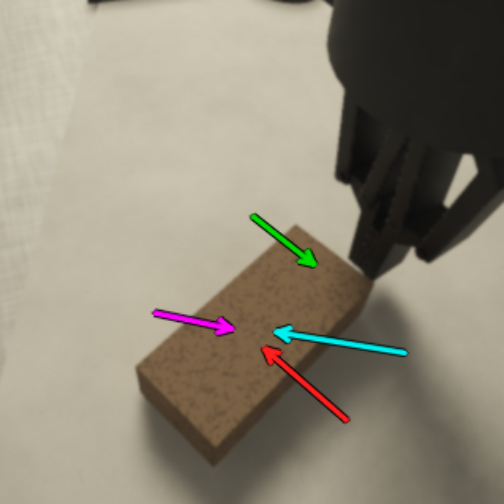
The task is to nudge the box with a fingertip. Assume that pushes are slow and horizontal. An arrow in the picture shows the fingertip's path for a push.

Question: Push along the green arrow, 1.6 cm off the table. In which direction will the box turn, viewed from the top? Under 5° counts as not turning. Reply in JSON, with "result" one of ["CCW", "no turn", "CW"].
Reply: {"result": "CW"}
